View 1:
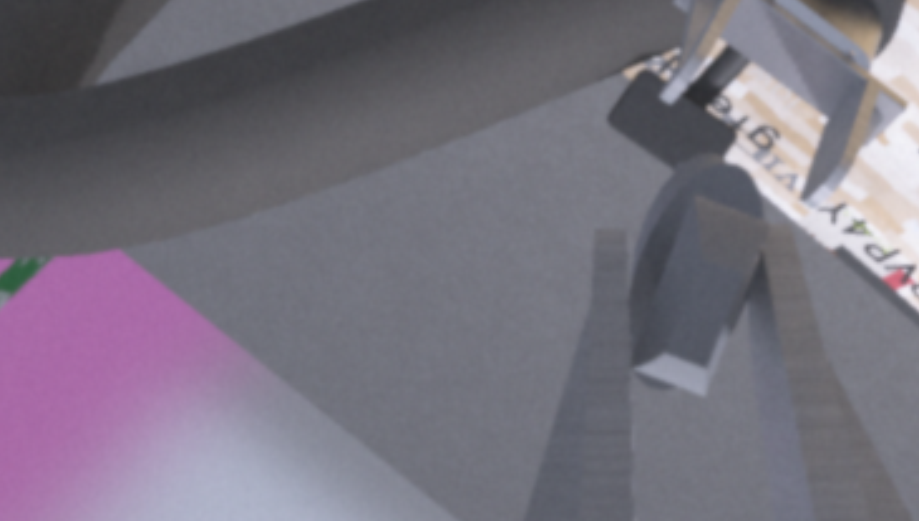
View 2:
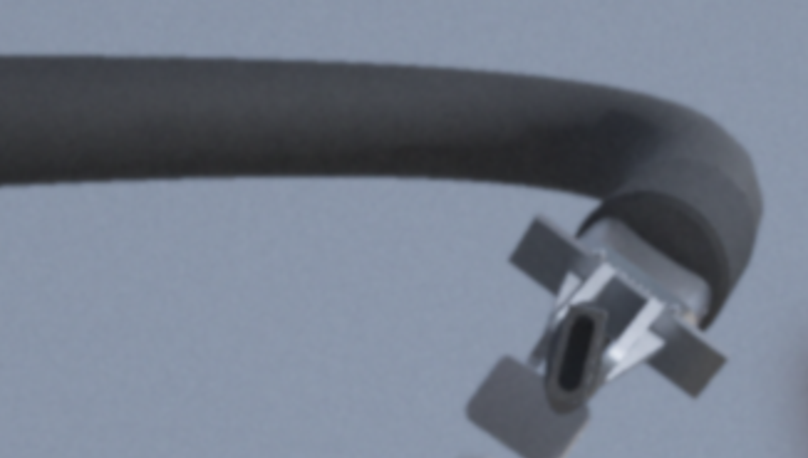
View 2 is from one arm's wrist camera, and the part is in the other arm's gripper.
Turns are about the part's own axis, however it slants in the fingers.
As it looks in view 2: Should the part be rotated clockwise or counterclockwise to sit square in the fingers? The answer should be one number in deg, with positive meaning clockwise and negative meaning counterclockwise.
22.3
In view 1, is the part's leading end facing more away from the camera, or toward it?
Away
